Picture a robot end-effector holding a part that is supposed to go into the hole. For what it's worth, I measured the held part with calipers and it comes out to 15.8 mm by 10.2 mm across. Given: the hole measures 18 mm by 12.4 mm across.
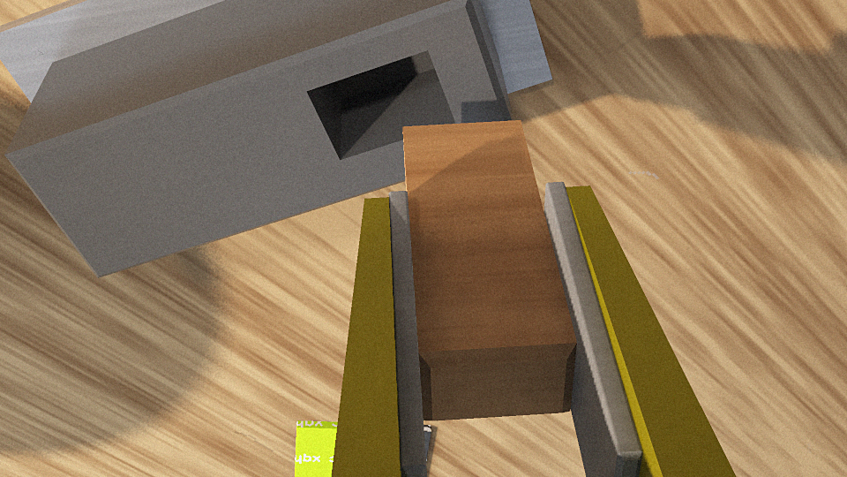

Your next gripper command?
Twist the part 17° counterclockwise, as seen from its back end. Shift the part 10.5 mm left and 3.1 mm closer to the camera. Then slide it straight in.
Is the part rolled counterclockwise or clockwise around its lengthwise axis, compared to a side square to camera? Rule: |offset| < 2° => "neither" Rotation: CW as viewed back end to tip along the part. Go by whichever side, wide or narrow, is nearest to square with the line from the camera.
Clockwise
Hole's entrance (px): (382, 107)
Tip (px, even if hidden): (461, 150)
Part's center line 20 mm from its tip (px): (475, 241)
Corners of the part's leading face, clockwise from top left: (411, 128), (511, 123), (509, 171), (413, 177)
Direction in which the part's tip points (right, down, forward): [-0.05, -0.62, 0.78]
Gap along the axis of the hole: 8.4 mm
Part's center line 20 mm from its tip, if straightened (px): (475, 241)
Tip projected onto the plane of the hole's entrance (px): (456, 118)
